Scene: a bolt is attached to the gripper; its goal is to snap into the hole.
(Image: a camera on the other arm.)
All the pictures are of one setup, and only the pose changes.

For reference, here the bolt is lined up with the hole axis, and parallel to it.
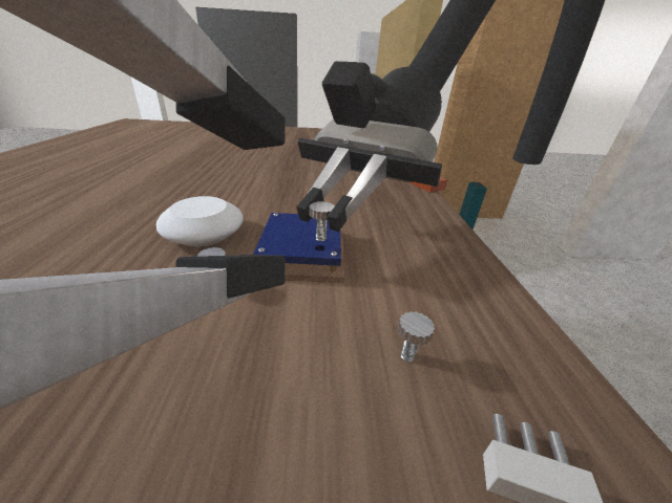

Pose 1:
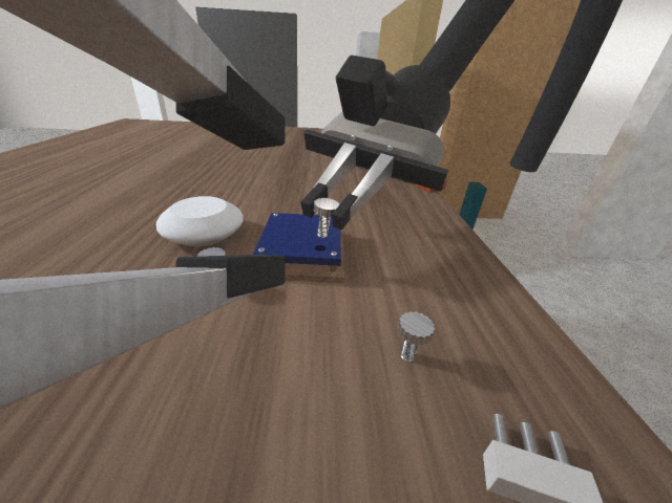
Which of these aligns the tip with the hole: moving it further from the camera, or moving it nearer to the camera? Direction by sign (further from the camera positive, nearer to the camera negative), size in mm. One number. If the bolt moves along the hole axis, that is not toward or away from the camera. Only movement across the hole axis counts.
-1.4
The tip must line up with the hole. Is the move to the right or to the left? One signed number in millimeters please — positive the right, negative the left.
-1.2
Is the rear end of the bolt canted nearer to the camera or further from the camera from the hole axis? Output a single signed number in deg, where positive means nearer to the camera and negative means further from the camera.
+2.5
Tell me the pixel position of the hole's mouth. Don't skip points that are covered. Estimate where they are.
(320,248)
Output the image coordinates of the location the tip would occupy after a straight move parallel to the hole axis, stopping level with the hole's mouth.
(322,247)
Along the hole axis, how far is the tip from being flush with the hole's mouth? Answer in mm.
11.3 mm

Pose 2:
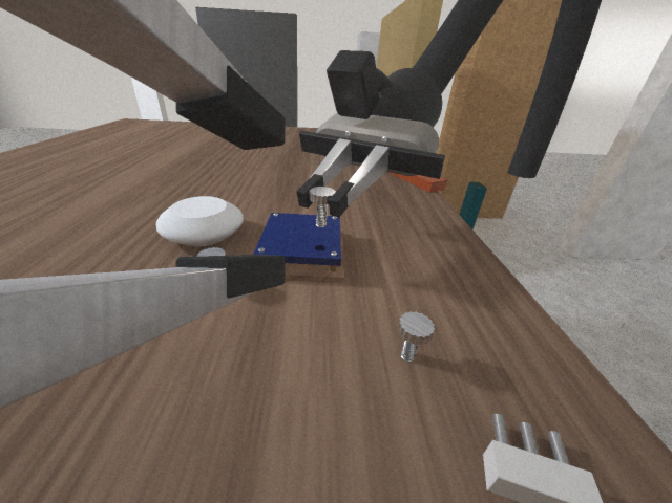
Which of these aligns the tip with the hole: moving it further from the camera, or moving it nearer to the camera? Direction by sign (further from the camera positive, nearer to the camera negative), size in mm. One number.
+0.1
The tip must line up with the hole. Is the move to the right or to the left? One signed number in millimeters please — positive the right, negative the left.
+0.1
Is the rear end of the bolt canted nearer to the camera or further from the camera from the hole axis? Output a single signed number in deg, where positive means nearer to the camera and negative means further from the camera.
+0.3
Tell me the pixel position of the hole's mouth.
(320,248)
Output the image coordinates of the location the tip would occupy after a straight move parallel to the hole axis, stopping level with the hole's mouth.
(320,248)
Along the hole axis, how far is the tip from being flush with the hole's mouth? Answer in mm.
20.8 mm
